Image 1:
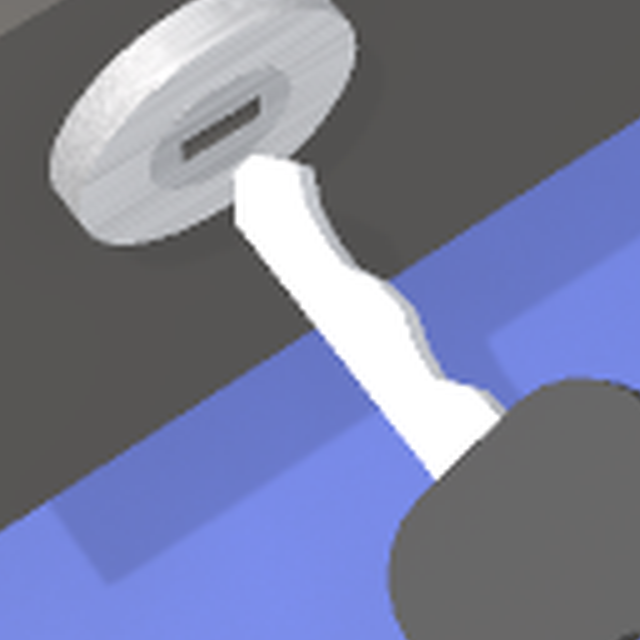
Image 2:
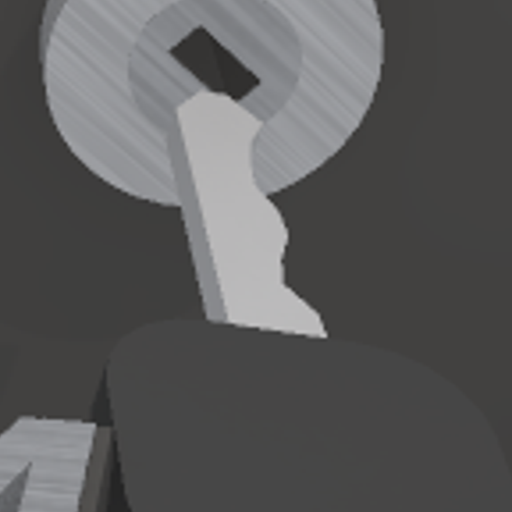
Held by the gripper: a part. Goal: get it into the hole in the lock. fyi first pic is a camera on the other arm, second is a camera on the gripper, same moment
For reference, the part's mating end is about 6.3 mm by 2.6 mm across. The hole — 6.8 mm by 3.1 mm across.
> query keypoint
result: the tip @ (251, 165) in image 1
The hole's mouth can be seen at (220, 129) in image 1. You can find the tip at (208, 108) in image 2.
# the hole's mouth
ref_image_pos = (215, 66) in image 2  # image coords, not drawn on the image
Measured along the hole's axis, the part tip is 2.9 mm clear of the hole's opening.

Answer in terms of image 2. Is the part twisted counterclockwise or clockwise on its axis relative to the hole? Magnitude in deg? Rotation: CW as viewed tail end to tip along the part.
counterclockwise, 32.2°

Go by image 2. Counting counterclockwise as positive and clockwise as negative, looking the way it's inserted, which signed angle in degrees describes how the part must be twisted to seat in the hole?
-32.2°

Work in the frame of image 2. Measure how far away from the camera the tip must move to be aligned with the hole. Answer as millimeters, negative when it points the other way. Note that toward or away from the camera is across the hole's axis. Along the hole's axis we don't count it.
-1
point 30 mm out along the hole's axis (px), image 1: (469, 443)
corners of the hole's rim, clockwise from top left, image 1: (180, 143), (258, 95), (259, 115), (182, 163)
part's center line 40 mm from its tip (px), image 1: (590, 594)
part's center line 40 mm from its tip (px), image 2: (314, 501)
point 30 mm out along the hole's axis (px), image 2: (289, 331)
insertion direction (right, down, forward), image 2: [-0.14, -0.55, 0.83]
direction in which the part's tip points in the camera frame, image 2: [-0.14, -0.55, 0.83]
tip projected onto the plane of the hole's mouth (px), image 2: (202, 86)
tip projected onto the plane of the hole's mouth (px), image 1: (228, 136)
